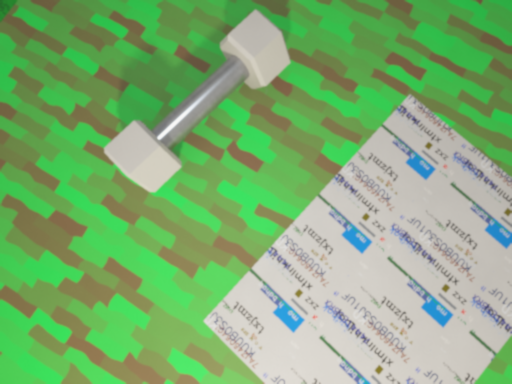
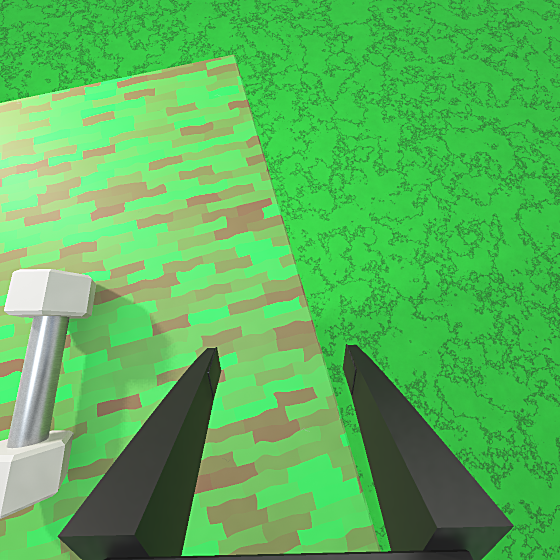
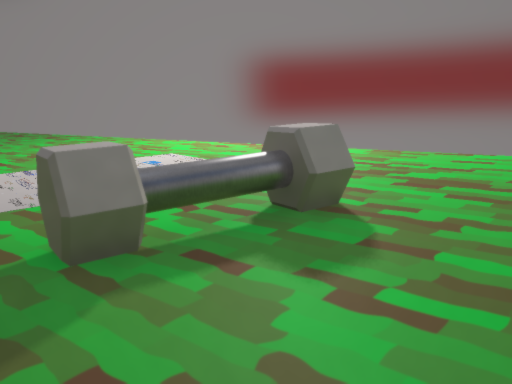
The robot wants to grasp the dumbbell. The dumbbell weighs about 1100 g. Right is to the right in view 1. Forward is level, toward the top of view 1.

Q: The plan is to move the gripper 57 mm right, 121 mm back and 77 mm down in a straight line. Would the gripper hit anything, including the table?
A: No.
